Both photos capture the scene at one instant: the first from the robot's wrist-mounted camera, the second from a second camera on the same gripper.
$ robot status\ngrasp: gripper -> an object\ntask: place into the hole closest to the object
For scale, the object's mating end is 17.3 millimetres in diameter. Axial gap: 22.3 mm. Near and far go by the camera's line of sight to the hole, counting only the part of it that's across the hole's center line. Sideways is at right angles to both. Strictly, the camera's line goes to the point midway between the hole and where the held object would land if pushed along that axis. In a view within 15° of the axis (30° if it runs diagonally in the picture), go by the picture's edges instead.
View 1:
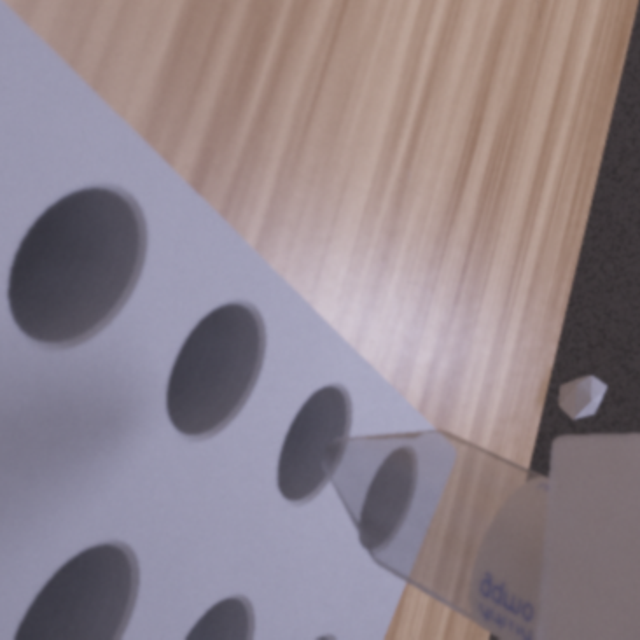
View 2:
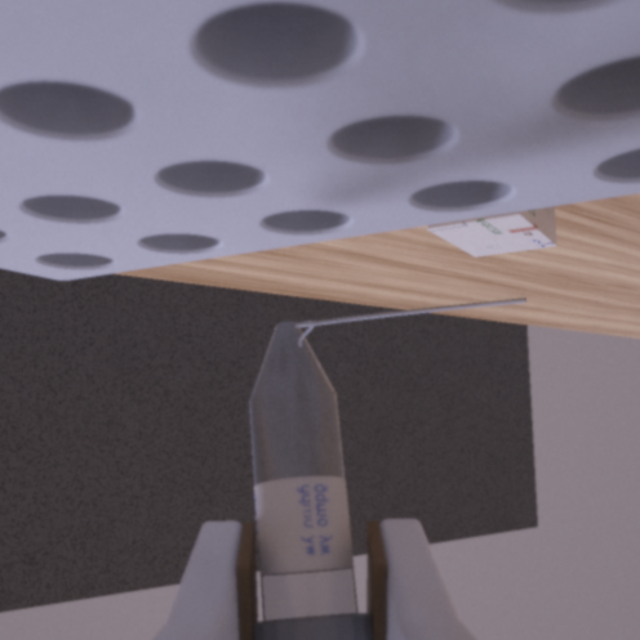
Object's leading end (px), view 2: (286, 324)

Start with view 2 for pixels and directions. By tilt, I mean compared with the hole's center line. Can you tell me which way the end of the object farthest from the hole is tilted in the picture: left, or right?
Right

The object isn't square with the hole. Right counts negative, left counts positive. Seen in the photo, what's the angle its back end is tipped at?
-4°

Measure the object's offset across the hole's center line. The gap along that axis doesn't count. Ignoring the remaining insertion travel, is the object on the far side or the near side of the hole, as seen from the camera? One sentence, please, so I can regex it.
It is on the near side.

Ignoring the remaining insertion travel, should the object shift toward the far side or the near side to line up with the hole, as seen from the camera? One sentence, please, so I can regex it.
It should shift toward the far side.
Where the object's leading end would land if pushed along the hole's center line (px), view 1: (205, 411)

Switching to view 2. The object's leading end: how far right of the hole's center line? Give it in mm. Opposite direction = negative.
-4.4

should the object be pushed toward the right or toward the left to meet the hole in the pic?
toward the right
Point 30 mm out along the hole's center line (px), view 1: (395, 424)
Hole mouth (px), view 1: (219, 369)
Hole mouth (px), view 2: (306, 223)
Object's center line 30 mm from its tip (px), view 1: (504, 544)

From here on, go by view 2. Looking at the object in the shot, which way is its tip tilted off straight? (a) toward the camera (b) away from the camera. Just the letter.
b

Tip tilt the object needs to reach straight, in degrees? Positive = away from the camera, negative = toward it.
-12°
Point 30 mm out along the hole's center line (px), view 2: (308, 363)
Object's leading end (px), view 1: (334, 454)
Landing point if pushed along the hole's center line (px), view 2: (285, 218)

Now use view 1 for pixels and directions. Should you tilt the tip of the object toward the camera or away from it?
toward
